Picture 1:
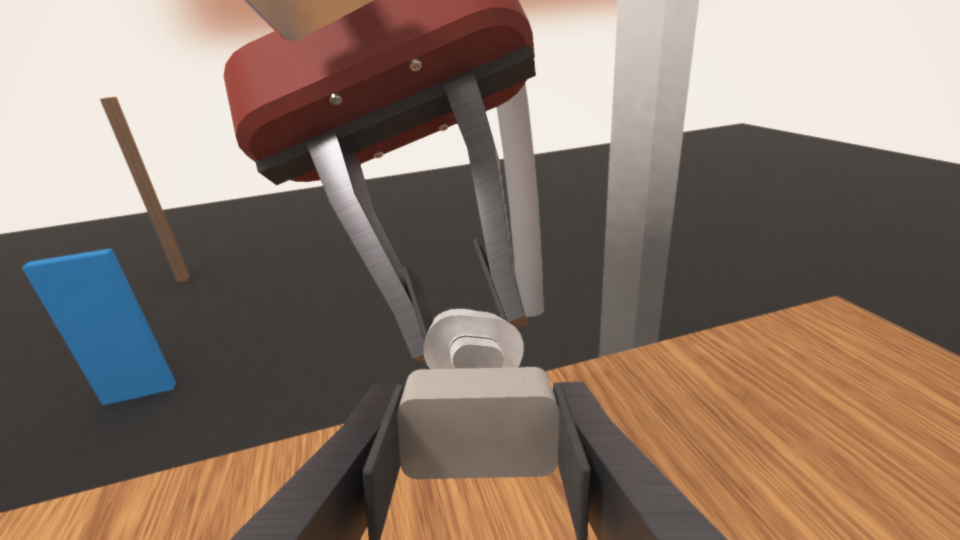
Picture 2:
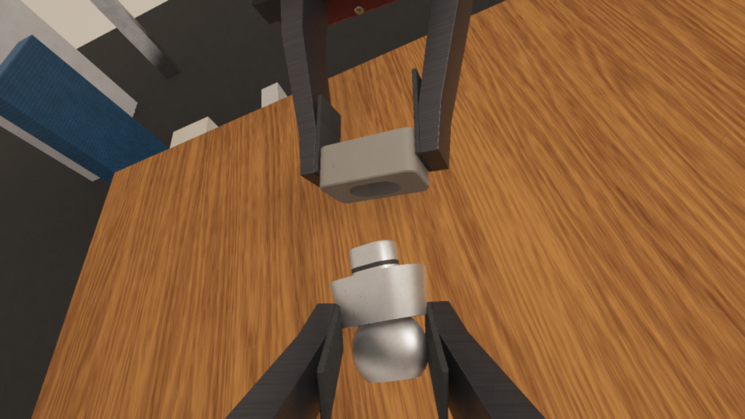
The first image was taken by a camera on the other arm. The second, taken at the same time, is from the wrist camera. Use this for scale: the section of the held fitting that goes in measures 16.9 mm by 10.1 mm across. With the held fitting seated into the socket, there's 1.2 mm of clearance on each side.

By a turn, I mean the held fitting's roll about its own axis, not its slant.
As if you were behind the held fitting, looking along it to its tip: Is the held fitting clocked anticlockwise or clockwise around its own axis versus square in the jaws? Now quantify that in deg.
30 degrees anticlockwise
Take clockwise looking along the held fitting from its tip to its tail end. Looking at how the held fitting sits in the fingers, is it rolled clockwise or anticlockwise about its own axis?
Clockwise
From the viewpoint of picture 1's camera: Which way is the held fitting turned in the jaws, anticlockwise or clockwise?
Clockwise
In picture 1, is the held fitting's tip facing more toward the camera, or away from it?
Toward
